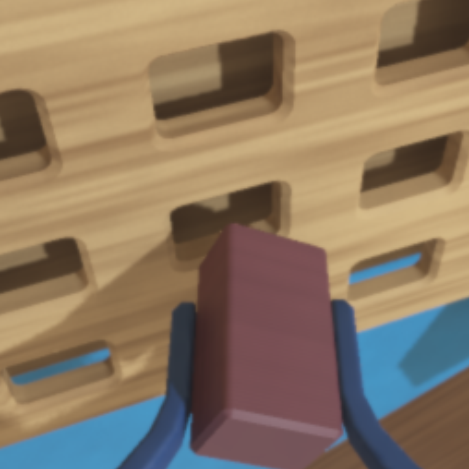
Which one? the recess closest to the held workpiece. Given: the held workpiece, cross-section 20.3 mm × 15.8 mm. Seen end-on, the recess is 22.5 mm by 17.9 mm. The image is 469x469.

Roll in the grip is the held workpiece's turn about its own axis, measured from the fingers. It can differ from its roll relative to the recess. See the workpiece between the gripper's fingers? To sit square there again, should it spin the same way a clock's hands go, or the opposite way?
It should spin the opposite way to a clock's hands, by 25°.
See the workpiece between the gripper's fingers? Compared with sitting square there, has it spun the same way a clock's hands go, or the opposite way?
It has spun the same way as a clock's hands, by 25°.
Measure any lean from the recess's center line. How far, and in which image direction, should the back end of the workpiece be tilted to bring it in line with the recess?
18° to the right
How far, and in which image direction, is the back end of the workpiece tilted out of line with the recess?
18° to the left
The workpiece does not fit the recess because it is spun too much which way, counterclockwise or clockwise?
clockwise
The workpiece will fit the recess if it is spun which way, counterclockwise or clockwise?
counterclockwise
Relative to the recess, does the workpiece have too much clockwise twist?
Yes.
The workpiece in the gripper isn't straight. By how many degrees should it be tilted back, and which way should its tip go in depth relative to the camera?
5°, tip toward the camera
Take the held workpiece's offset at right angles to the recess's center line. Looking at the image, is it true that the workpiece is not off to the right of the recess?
No
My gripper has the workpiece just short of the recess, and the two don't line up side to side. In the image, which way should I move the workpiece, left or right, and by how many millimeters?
Left, 3.6 mm
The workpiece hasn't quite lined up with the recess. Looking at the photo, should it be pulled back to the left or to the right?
It should be pulled back to the left.
